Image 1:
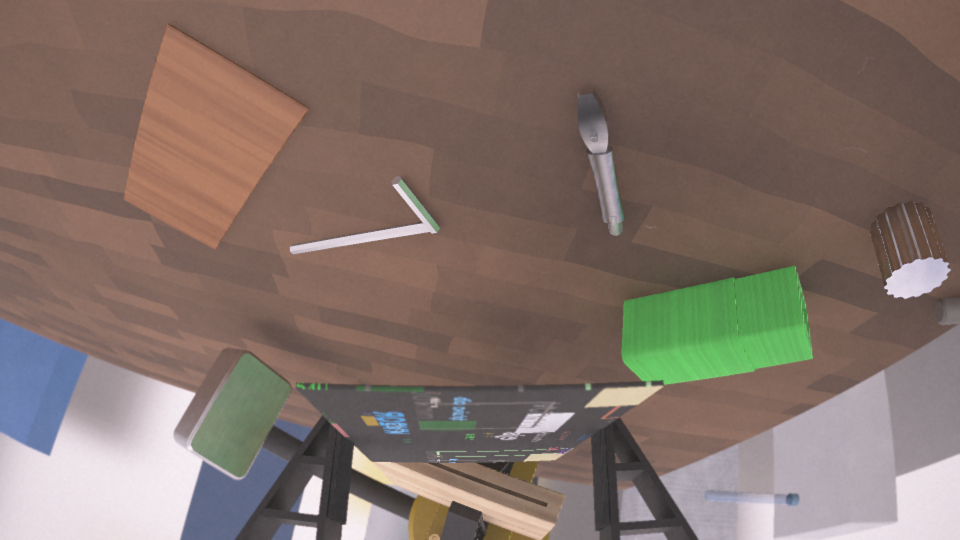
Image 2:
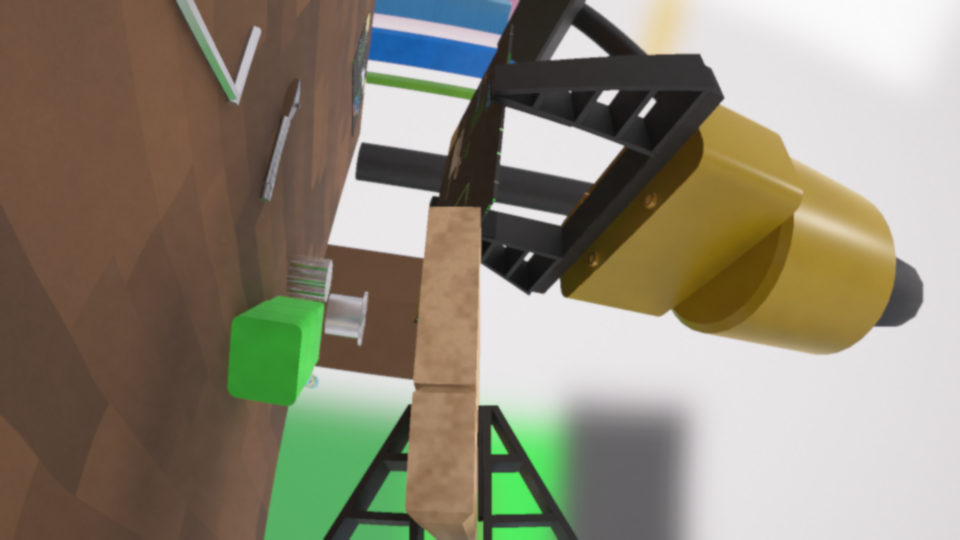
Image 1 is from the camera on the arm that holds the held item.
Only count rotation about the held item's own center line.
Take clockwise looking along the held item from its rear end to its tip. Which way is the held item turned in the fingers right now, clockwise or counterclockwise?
Counterclockwise
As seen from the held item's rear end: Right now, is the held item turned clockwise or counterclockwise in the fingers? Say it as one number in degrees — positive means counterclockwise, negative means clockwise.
2.5
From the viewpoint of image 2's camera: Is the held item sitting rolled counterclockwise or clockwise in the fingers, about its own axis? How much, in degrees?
Clockwise, 2.5°
